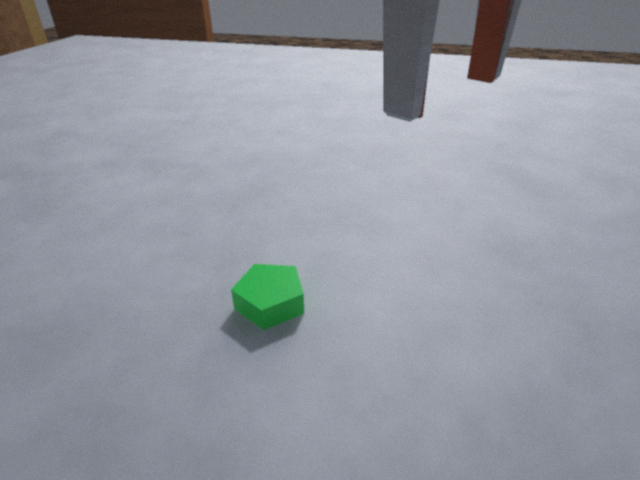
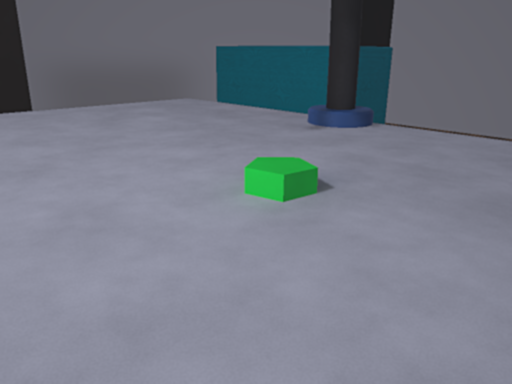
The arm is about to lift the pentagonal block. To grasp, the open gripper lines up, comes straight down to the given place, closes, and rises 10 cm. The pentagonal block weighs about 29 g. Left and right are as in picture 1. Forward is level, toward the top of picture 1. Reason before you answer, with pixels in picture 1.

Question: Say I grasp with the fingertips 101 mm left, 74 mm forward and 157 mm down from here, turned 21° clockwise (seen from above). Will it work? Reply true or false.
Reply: Open fingertips: (221, 288) and (293, 266)
Their height above the table: 8 mm
Way in: clear.
The fingers overlap it by 11 mm from their tips.
They meet a corner or a slope.
That's too steep for friction to hold.
Answer: false
